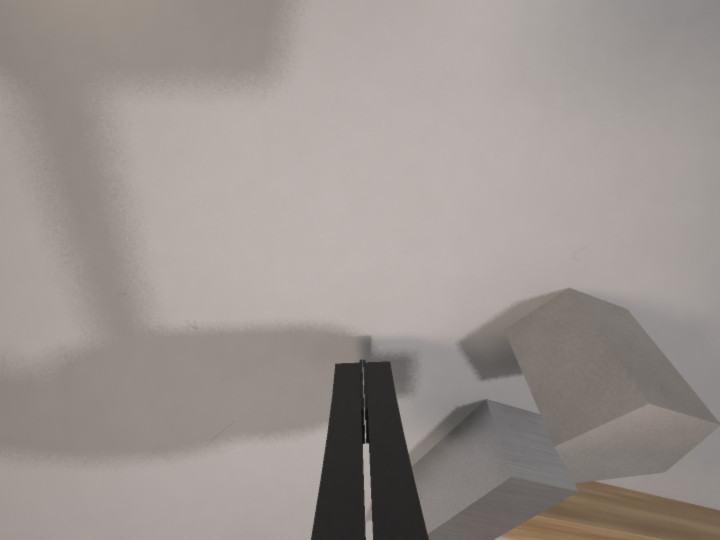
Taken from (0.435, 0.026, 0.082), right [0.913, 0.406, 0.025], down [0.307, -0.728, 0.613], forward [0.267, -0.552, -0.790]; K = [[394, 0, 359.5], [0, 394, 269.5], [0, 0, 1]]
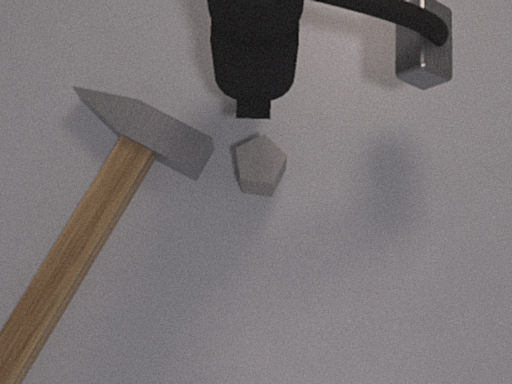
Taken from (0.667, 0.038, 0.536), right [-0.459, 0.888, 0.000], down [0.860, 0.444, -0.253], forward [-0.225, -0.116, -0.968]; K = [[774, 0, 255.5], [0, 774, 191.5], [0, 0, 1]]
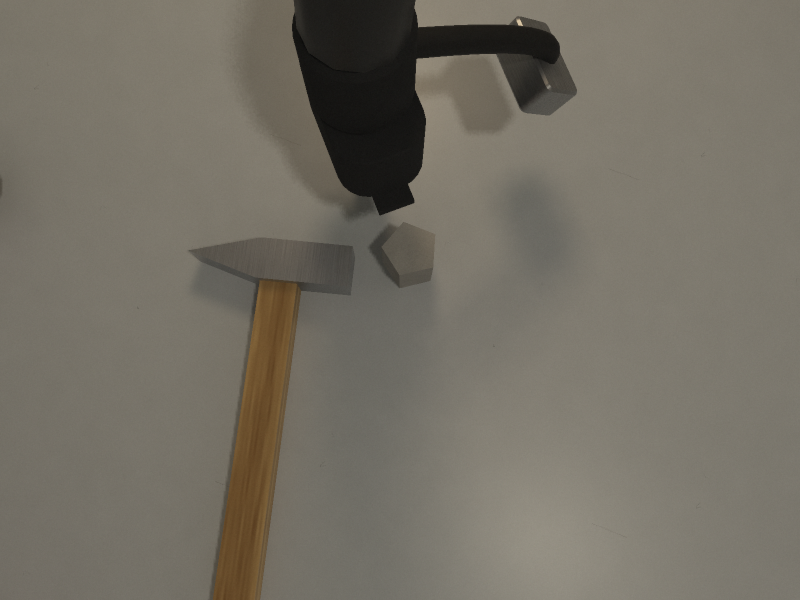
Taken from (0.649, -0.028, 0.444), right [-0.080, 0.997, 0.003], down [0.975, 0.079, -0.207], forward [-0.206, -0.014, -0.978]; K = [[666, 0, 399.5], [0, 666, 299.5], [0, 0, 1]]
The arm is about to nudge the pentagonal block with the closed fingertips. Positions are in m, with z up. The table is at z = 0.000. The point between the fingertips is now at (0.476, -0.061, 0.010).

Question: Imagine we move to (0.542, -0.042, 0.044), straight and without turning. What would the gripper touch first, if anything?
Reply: The pentagonal block

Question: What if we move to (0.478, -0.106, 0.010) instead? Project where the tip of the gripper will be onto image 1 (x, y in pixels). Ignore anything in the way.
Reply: (317, 451)

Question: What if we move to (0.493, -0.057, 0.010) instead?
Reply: (421, 383)
